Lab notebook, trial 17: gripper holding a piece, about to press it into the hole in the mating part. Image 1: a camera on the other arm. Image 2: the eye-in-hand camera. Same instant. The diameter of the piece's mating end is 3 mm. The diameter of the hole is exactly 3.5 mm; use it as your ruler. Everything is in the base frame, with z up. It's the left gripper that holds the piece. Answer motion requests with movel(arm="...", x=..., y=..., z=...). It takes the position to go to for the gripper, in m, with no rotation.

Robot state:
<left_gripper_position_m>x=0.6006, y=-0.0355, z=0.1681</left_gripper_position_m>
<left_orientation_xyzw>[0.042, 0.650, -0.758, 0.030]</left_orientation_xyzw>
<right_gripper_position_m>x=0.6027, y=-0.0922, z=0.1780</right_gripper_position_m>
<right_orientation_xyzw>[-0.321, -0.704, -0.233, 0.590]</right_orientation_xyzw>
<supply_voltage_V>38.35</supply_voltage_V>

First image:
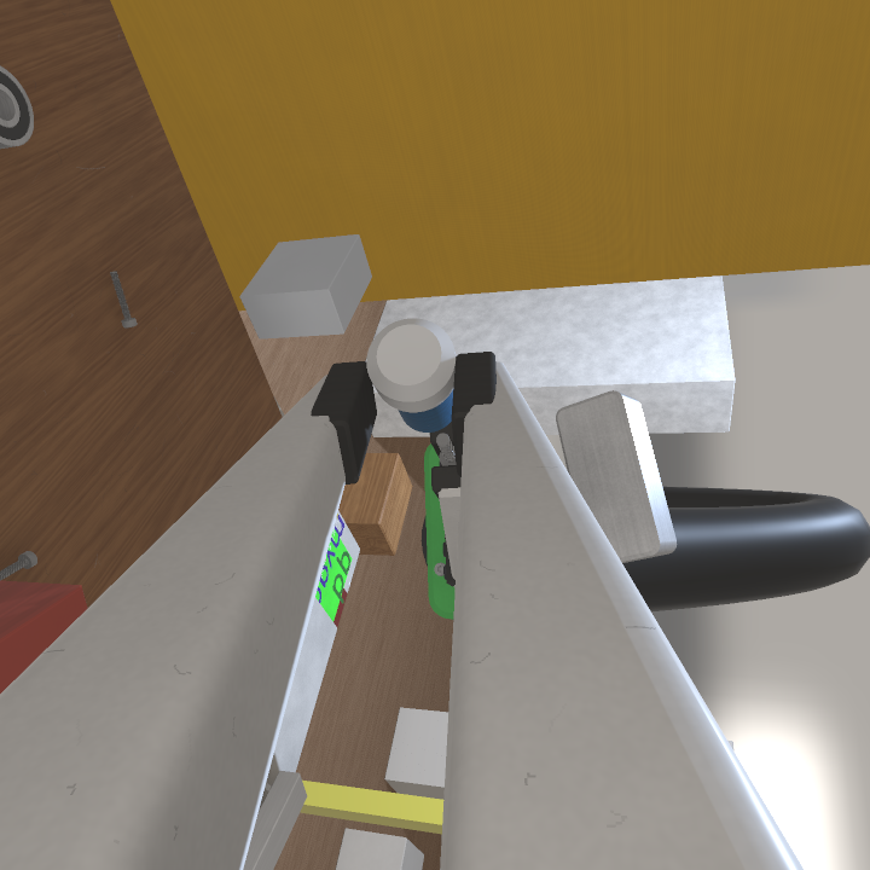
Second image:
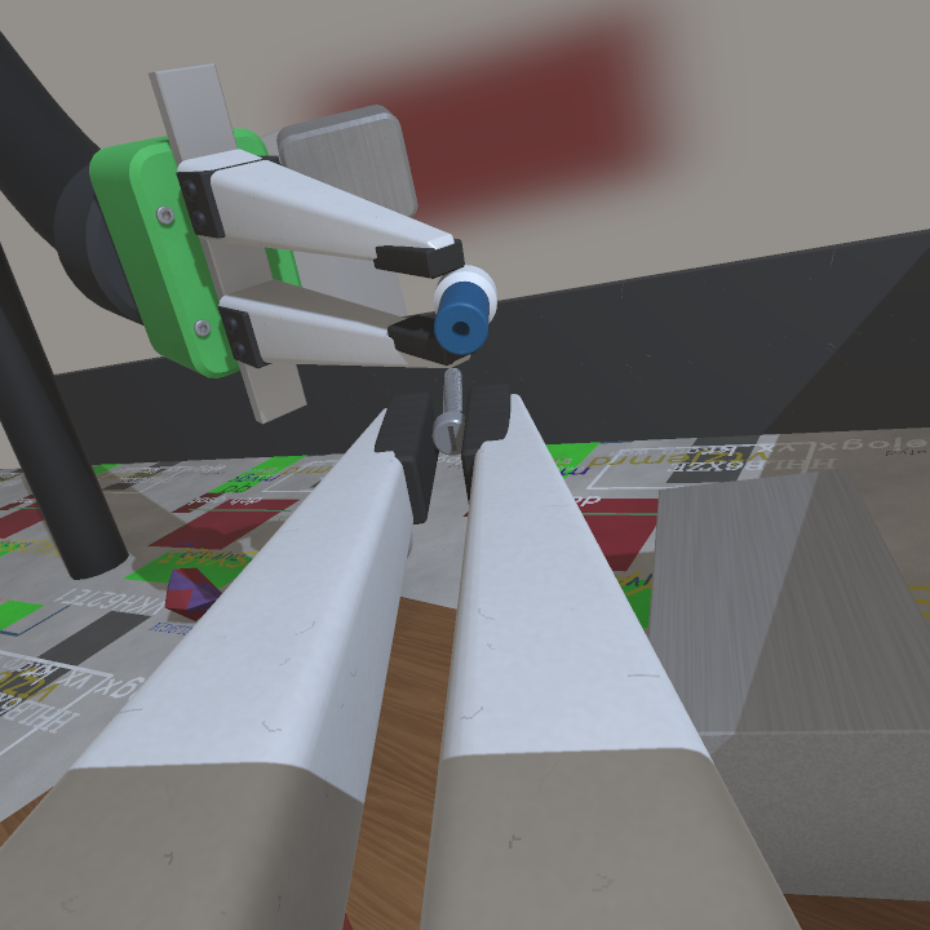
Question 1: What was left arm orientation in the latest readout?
[0.042, 0.650, -0.758, 0.030]
